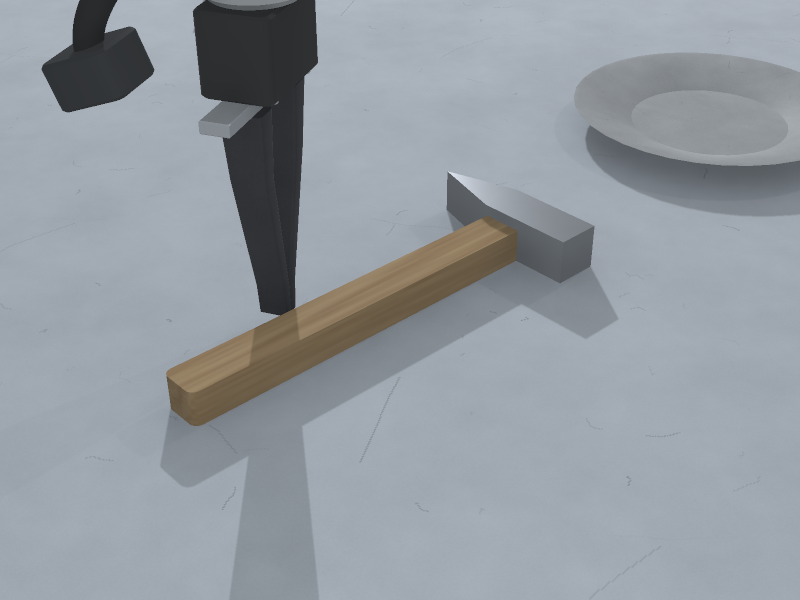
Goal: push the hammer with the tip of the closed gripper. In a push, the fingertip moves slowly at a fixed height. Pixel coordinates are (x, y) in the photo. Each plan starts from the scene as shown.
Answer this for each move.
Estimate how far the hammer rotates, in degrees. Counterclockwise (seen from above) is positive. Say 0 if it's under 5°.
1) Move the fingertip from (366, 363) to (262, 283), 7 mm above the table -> -31
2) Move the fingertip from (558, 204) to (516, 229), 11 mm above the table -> 0
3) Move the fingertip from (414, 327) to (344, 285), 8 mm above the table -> -24
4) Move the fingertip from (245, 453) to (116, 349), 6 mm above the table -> -18
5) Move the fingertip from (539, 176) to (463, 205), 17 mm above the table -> 28
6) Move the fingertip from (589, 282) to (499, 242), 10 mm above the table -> 0
